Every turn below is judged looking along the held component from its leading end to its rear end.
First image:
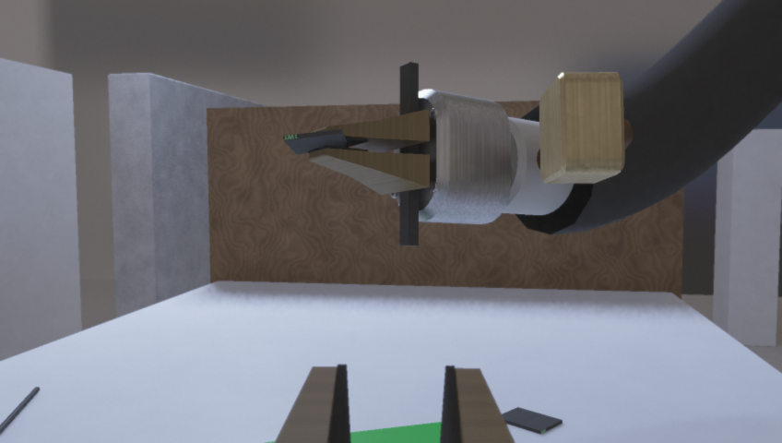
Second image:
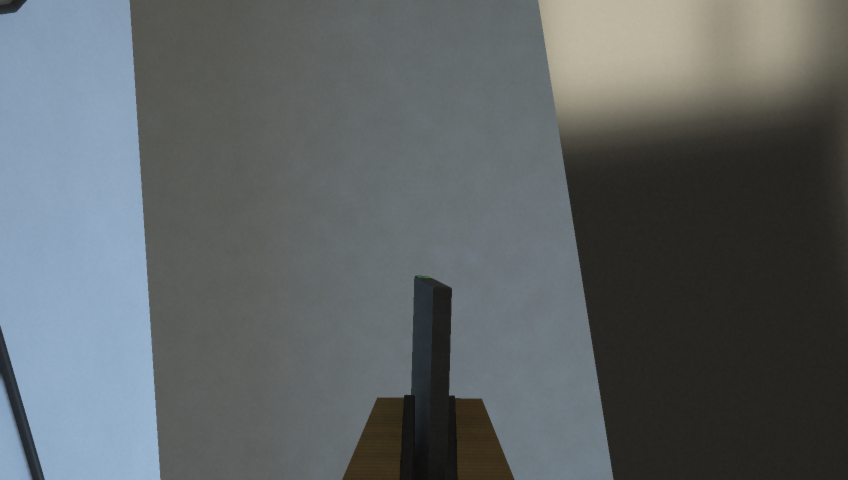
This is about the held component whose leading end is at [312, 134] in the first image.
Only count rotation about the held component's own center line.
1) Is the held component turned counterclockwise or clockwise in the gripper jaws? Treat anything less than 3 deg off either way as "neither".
Counterclockwise
